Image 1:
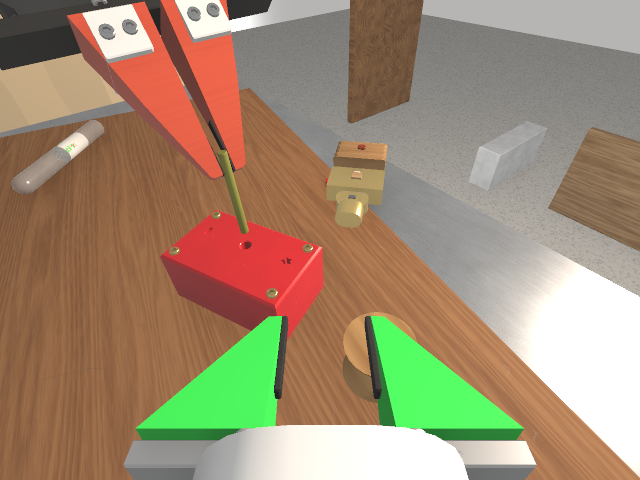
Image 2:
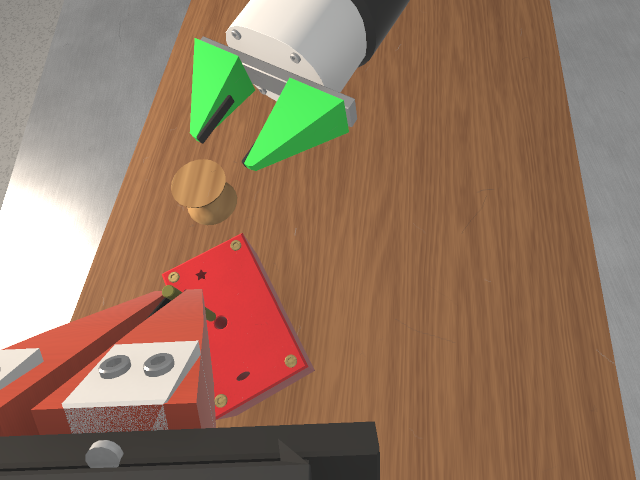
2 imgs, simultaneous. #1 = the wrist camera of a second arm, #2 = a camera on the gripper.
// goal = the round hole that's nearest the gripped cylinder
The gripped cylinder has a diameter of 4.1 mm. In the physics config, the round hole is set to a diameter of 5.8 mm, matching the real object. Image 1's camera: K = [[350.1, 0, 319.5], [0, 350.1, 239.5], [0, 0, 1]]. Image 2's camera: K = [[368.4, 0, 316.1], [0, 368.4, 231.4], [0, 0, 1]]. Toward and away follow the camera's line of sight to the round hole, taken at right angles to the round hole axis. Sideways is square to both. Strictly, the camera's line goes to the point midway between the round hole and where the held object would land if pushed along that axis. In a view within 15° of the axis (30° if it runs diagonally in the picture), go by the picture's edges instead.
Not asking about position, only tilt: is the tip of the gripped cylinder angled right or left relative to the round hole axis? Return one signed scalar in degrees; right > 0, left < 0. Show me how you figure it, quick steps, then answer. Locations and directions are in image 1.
Tip at (244, 231)
30 mm back along its center line: (230, 182)
If it were straight, that would be at (233, 181)
The difference has a component of 2.5 px left
At about 2.27 px/mm, that's 2.5 / 2.27 = 1.1 mm
Its rear end leans asin(1.1 / 30) = 2° that way, so its tip points right
Answer: 2
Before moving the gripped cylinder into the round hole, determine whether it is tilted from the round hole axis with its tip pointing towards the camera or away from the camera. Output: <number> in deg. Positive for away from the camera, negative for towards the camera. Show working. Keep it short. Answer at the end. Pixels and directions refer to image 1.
Tip at (244, 231)
30 mm back along its center line: (230, 182)
If it were straight, that would be at (233, 181)
The difference has a component of 0.3 px towards the camera
At about 1.2 px/mm, that's 0.3 / 1.2 = 0.2 mm
Its rear end leans asin(0.2 / 30) = 0° that way
Answer: 0
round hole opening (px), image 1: (245, 245)
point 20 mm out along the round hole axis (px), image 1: (238, 215)
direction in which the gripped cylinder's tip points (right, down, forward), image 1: [0.06, 0.72, 0.69]
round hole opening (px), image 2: (221, 322)
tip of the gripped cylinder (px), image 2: (211, 316)
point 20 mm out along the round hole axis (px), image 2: (205, 314)
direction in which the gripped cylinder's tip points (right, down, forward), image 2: [0.05, 0.39, 0.92]
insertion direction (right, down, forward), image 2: [0.08, 0.40, 0.91]
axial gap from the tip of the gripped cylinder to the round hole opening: 9.5 mm
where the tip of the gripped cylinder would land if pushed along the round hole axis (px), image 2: (218, 320)
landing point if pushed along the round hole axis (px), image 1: (248, 245)
